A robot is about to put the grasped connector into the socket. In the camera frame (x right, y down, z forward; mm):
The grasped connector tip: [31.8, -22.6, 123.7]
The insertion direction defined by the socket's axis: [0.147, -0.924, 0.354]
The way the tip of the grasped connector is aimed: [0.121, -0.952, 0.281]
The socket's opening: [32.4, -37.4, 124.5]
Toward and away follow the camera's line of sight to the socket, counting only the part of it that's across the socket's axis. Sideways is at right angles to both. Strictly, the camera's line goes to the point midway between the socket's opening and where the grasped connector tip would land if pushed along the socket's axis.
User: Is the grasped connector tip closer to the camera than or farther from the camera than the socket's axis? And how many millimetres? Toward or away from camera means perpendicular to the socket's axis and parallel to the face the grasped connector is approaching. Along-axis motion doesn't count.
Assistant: Farther, 4.8 mm
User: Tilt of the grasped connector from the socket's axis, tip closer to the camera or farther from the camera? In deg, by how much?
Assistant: Closer, 5°
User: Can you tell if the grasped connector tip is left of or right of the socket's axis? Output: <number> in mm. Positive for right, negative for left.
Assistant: +0.5
